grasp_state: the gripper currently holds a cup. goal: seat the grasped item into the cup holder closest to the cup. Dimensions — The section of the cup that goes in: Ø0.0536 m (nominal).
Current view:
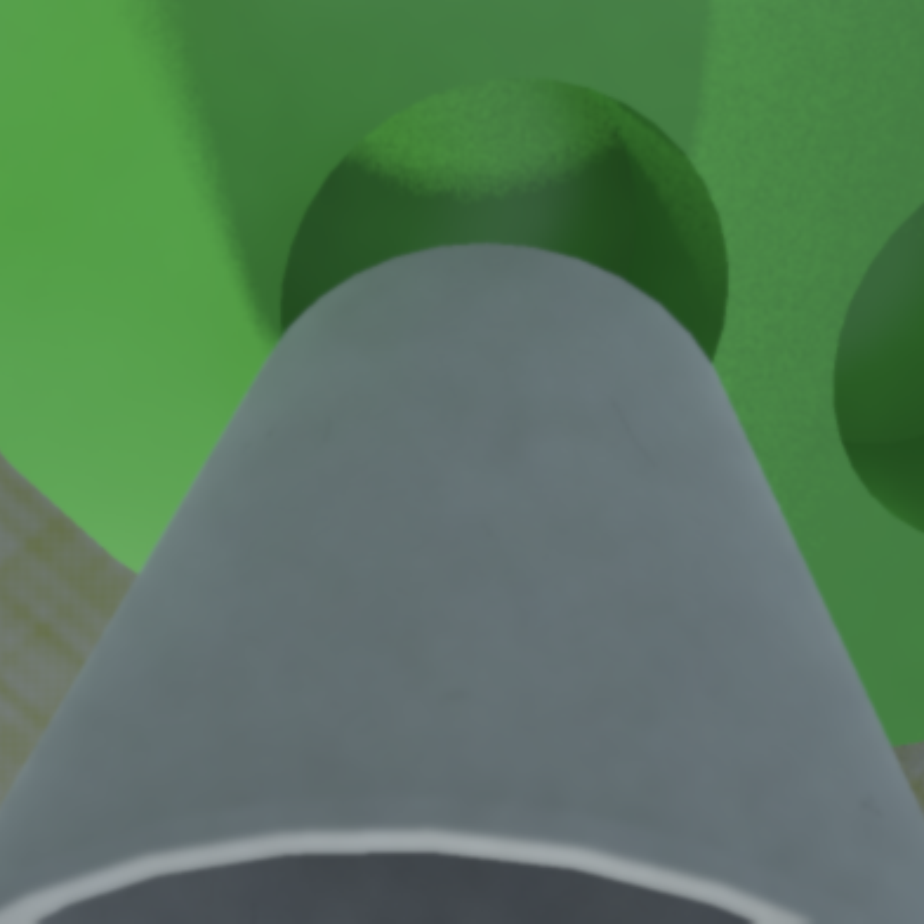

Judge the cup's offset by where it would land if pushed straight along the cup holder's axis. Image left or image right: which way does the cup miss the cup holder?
Image left

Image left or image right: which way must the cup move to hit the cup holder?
Image right

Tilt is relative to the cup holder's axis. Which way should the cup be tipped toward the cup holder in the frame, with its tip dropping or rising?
dropping

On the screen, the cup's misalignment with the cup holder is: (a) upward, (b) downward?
(b) downward

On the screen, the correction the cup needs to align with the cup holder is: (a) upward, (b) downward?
(a) upward

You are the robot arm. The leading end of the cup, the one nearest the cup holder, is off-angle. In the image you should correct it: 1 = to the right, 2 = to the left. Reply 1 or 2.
2

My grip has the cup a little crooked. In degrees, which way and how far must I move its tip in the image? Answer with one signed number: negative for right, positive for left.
15°
